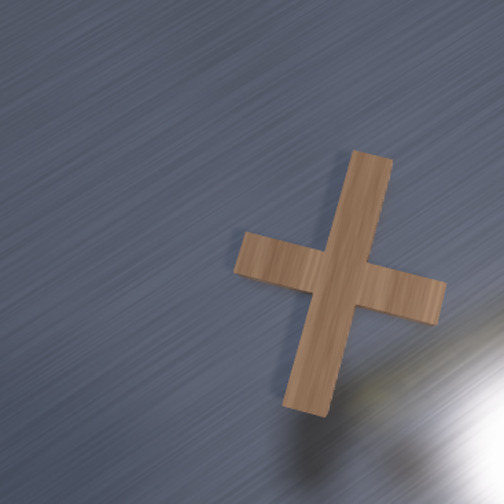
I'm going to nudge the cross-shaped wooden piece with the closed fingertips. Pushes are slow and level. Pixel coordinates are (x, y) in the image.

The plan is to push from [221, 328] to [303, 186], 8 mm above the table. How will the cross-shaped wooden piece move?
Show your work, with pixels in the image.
In the image, it goes mostly up.
The center of mass is at [340, 279].
The push's line passes left of the center of mass.
Pushing up, left of the center of mass, turns it clockwise.
Answer: It slides, and turns clockwise by about 50° (seen from above).
